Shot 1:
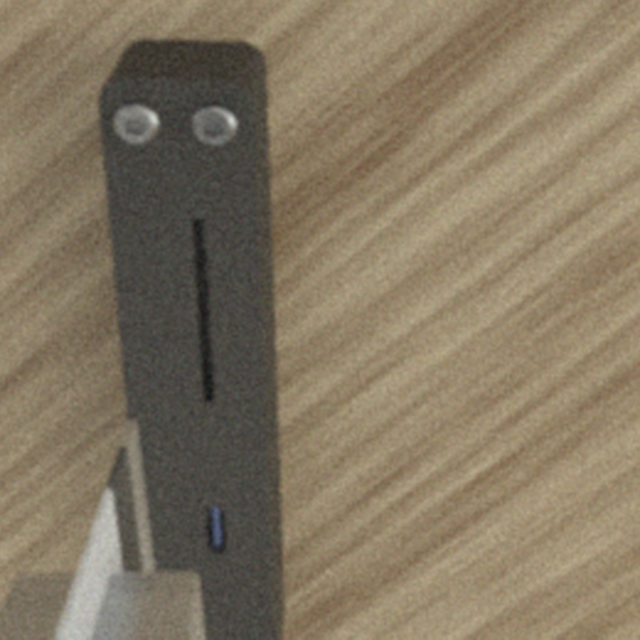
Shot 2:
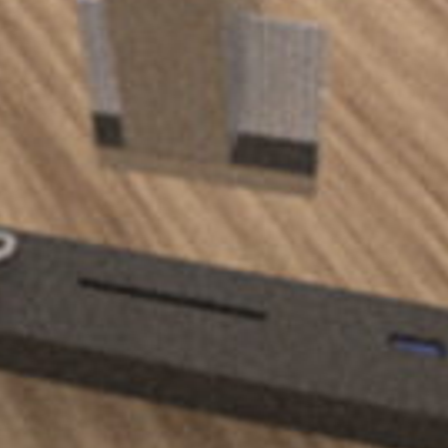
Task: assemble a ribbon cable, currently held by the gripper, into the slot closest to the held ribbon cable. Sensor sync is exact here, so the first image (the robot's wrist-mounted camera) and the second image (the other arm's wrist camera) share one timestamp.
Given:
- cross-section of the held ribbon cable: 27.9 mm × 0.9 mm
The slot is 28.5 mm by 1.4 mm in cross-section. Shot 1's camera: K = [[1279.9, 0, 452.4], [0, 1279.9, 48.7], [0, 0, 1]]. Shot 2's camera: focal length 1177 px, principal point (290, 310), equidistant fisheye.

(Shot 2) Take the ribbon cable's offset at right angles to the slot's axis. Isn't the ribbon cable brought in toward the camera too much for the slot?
Yes

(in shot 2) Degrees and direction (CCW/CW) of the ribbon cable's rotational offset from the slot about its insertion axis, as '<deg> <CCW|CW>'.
2 CCW

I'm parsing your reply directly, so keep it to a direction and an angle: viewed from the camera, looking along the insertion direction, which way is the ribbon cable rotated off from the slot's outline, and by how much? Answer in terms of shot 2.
counterclockwise 2°

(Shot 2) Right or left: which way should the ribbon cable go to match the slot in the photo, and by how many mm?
Left, 6 mm
